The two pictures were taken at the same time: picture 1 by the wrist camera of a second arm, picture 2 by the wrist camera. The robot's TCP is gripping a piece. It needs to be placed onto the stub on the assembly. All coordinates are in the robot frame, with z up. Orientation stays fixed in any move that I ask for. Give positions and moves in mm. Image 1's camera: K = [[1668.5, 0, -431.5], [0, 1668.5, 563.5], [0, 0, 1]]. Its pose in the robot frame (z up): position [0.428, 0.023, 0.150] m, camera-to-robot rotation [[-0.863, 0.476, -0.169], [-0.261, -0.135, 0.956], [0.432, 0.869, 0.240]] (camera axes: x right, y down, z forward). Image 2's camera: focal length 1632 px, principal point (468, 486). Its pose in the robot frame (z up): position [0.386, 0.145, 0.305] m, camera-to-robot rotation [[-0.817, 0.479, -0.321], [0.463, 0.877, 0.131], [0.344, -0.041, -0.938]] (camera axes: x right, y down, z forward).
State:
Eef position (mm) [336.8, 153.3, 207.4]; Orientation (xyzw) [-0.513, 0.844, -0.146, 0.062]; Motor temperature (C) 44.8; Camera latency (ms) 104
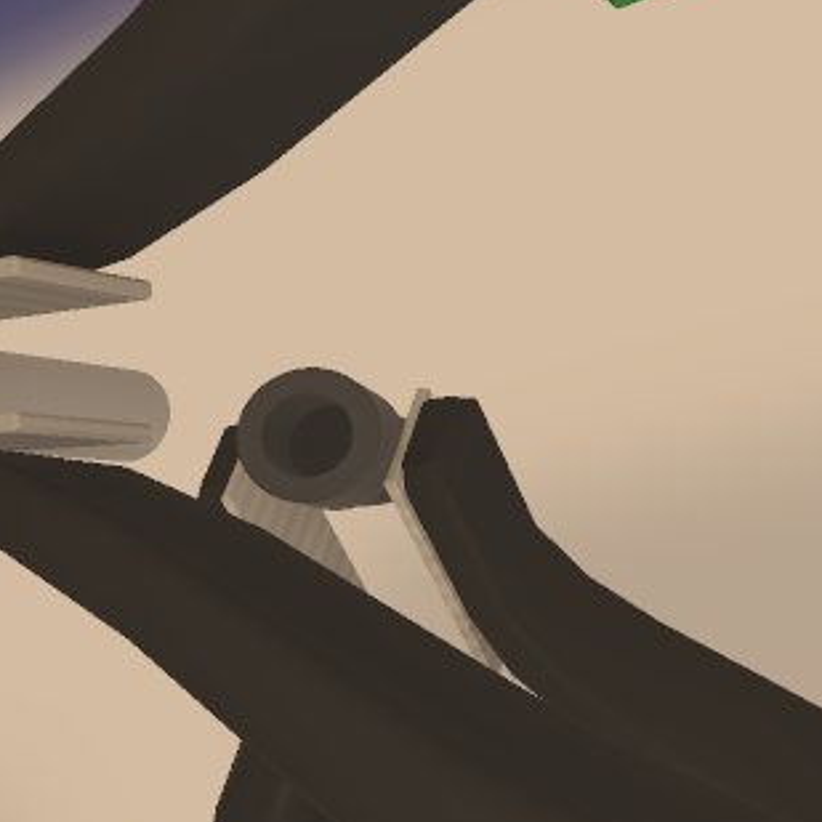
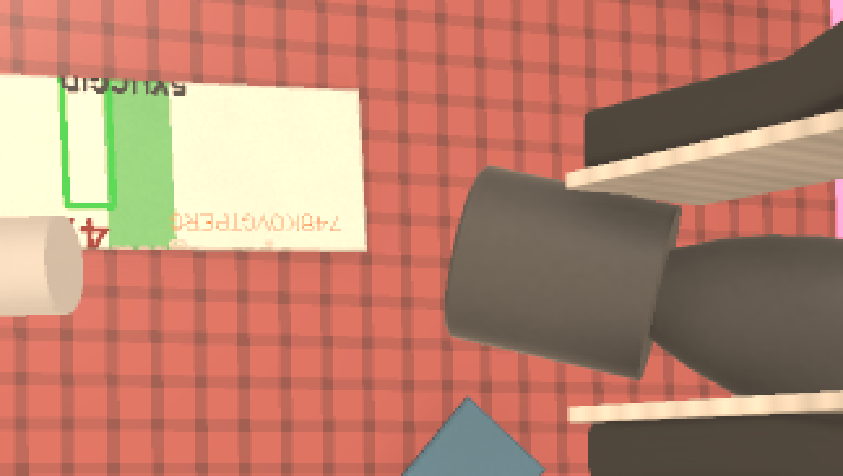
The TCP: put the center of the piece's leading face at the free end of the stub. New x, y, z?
[358.6, 141.1, 193.6]
